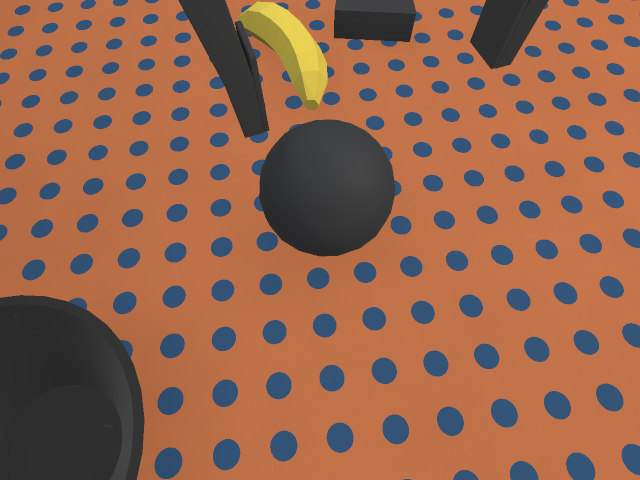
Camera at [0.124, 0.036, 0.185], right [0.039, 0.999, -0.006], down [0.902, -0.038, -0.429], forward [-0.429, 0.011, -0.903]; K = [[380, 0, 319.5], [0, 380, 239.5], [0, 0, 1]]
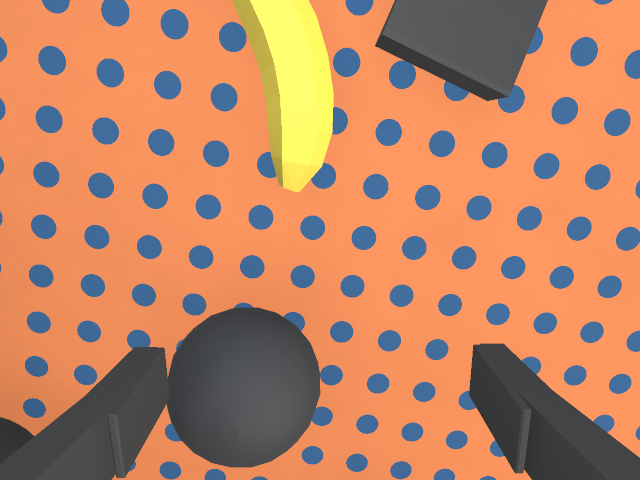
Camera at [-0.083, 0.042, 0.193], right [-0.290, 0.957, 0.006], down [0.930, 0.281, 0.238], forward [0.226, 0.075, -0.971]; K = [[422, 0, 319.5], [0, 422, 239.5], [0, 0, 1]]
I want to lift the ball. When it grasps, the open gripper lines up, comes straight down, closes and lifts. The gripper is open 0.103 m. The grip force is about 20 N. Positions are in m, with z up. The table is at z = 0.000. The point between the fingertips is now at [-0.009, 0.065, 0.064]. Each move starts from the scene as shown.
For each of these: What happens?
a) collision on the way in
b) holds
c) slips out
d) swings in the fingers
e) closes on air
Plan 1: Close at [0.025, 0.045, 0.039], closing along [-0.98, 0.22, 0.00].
b
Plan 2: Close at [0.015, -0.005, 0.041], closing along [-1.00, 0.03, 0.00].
e
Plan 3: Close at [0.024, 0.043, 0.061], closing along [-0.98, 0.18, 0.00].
c
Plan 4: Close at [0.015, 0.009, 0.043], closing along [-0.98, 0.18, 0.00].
c
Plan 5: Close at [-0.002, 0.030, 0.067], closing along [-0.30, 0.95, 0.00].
e
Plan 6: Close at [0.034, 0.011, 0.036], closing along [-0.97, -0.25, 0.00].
c
